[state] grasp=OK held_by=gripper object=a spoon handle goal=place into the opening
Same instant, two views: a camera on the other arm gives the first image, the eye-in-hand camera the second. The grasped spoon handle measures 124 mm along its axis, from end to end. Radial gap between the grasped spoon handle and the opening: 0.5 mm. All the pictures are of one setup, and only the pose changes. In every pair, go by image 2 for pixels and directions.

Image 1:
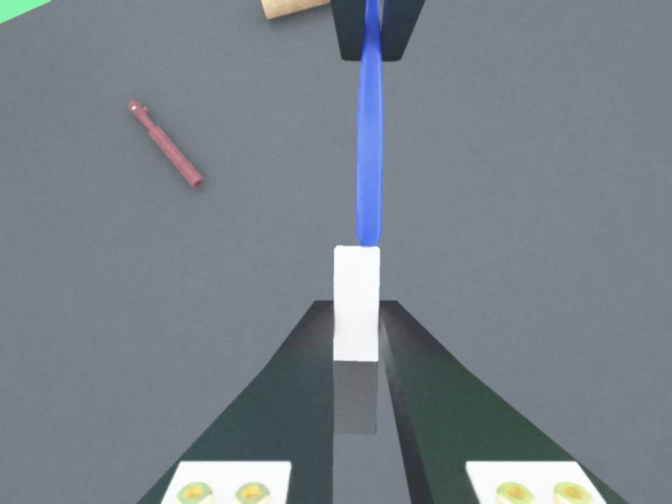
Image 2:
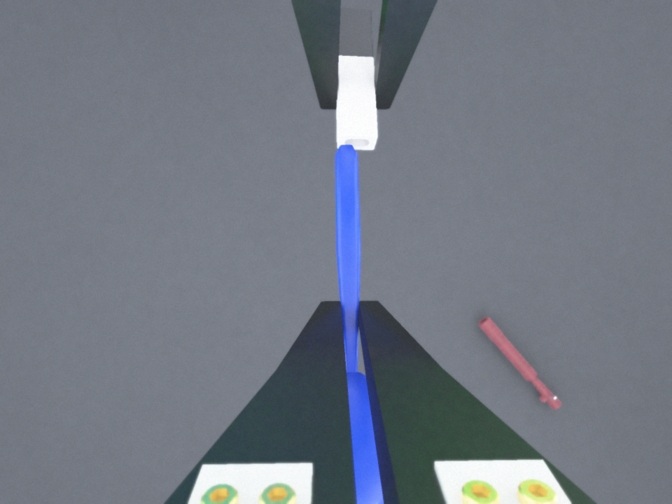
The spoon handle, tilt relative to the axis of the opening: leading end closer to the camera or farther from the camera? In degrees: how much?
0 deg

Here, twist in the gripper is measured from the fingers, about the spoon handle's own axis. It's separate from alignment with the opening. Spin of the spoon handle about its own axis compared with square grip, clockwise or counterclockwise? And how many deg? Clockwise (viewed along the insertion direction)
0 deg

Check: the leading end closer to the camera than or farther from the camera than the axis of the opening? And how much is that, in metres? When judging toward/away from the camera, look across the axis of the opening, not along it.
0.002 m farther

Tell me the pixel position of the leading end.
(346, 146)

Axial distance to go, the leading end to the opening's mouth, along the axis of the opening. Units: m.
0.000 m

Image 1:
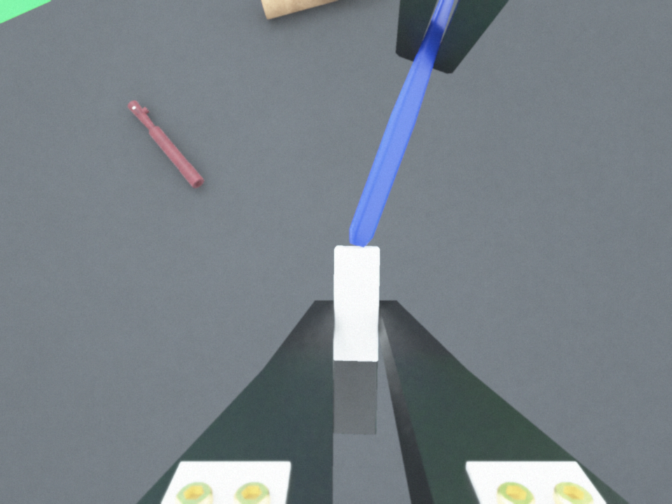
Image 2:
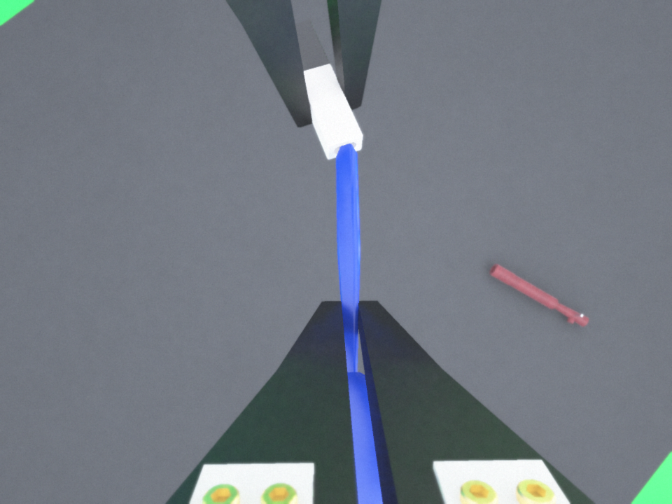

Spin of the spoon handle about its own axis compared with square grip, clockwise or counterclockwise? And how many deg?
28 deg counterclockwise

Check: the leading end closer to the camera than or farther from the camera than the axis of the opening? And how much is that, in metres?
0.002 m closer

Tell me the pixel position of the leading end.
(346, 146)

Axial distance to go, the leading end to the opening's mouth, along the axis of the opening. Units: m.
0.001 m
